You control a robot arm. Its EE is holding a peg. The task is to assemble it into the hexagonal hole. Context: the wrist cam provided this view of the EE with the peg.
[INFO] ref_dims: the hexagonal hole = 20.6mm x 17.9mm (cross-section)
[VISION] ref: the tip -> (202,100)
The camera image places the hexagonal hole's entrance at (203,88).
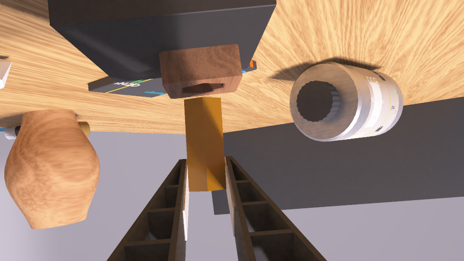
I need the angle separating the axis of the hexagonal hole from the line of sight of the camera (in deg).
79 degrees
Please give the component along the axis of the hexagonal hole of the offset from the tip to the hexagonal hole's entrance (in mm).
4.8 mm
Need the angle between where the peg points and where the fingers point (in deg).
66 degrees
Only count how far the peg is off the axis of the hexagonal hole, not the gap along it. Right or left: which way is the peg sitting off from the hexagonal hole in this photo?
left
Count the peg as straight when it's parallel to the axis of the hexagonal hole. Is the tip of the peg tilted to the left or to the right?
The tip is tilted to the right.
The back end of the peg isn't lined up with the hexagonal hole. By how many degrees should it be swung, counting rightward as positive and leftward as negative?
+4°
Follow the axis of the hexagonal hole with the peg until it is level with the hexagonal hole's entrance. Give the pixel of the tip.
(201,89)
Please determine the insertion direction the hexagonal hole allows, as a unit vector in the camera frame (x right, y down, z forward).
[-0.13, -0.99, 0.07]
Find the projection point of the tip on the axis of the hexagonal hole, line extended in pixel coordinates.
(204,99)
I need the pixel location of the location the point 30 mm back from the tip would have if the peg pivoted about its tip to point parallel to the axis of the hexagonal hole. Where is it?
(210,167)
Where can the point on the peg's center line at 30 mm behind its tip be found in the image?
(206,167)
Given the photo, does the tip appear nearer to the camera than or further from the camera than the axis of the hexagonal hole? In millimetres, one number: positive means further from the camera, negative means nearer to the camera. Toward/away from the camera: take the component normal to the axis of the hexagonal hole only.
+2.8
